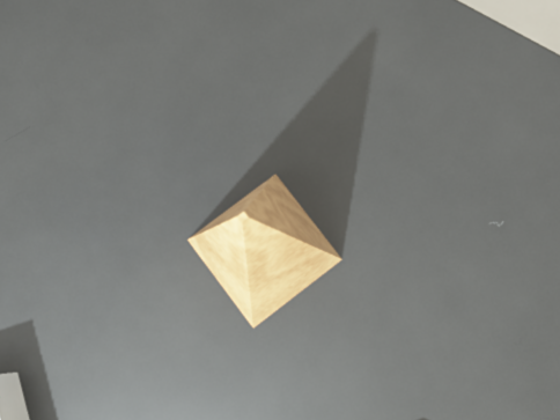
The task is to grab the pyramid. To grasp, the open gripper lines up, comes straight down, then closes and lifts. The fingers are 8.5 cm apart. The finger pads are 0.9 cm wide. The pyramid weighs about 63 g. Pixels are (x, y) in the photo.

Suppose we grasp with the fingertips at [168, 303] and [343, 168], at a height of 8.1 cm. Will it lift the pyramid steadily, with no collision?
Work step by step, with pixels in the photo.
Way in: clear.
The fingers overlap it by 2.0 cm from their tips.
Width at the pads: 1.2 cm
Once gripped, the pads press on it about 15° from head-on.
Weight: about 63 g
Center of mass: [260, 242], 0.4 cm horizontally from the middle of where it's gripped
The pads can hold that.
Answer: Yes
